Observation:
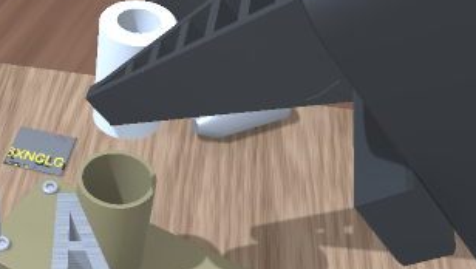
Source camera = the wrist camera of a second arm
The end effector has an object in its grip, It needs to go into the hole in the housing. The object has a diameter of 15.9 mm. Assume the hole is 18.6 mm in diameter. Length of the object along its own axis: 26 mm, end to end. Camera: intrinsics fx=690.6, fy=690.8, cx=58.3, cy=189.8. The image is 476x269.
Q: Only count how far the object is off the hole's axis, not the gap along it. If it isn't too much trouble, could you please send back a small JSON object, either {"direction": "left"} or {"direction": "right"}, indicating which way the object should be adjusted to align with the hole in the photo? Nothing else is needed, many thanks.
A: {"direction": "left"}

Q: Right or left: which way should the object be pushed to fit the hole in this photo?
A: It should be pushed to the left.

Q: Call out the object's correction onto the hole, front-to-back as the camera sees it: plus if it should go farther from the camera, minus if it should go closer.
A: +6 mm

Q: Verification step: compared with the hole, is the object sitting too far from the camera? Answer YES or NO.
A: NO
